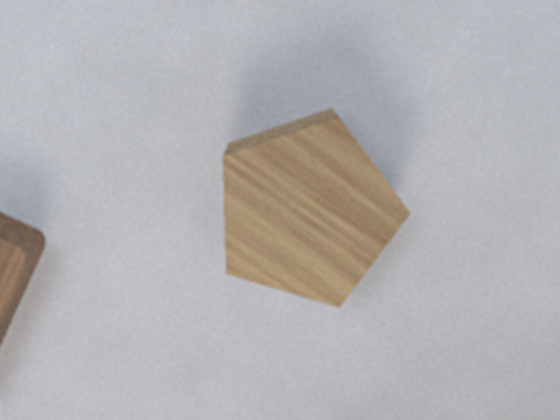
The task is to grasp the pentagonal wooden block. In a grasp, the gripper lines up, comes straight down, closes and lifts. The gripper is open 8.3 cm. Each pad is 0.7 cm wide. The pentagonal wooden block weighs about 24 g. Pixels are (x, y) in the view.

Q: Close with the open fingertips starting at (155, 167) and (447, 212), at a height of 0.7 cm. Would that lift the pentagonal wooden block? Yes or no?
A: Yes
